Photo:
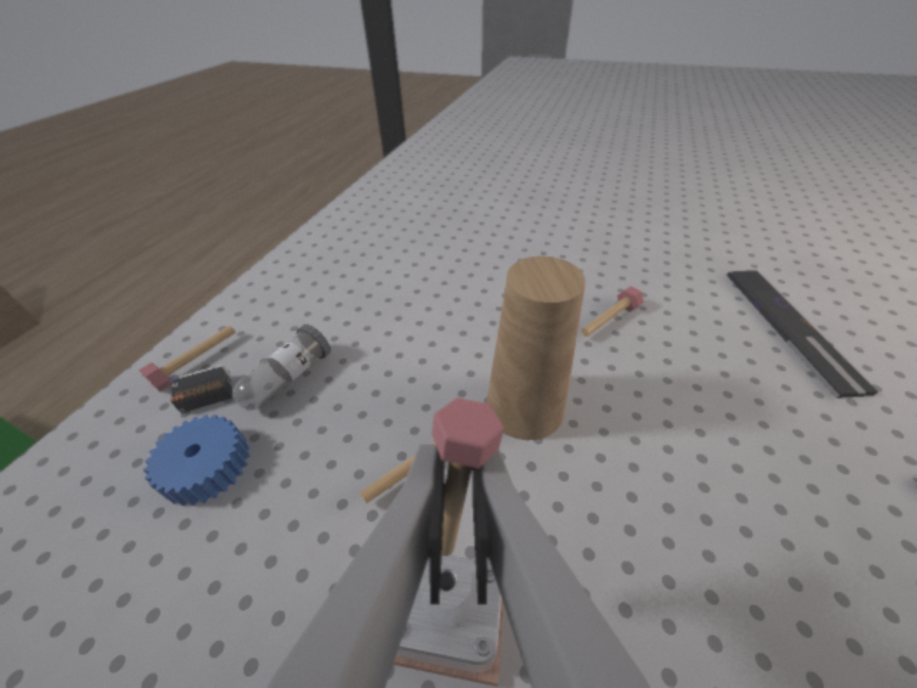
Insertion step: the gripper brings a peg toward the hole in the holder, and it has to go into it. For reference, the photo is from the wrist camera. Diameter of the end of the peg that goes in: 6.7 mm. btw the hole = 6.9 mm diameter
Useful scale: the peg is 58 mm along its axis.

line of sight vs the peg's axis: 30°

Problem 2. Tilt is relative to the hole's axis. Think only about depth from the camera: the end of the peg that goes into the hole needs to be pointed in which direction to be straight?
Away from the camera

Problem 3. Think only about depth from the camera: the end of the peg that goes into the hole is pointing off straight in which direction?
Toward the camera
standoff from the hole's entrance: 26.1 mm
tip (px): (444, 546)
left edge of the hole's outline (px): (437, 580)

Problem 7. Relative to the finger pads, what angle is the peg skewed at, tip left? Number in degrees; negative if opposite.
7
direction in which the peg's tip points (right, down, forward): [-0.12, 0.83, 0.55]
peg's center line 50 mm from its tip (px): (465, 441)
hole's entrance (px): (446, 580)
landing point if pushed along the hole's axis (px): (446, 580)

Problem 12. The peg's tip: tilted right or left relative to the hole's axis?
left

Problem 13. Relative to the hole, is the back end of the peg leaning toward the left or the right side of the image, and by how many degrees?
Toward the right side, 7 degrees
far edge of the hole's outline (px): (446, 570)
